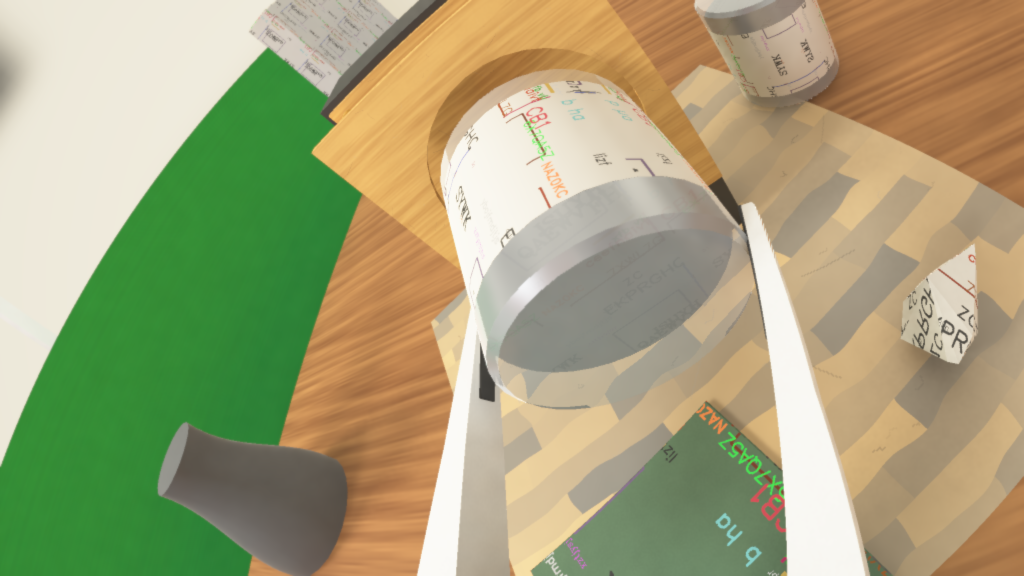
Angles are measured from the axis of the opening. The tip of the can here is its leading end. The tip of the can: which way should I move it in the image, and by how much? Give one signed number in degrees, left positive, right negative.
-6°
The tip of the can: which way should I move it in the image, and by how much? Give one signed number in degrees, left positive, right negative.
-6°
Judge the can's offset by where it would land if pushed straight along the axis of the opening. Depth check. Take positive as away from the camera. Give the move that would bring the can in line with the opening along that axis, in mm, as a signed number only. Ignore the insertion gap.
+2.3
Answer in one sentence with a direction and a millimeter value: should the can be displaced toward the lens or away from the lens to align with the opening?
It should be displaced 2.3 mm away from the lens.
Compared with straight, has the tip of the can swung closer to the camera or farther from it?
closer
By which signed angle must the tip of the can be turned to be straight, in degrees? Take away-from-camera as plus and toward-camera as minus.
+7°
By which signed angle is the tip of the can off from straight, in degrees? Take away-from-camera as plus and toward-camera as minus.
-7°
